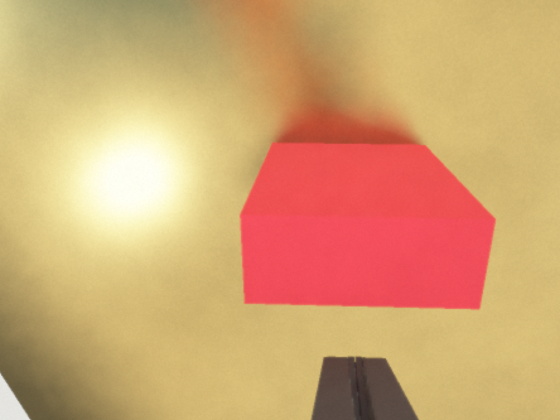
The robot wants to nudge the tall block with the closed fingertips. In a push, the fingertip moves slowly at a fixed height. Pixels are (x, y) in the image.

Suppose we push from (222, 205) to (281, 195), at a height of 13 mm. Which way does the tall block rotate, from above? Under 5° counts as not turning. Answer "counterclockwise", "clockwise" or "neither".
neither
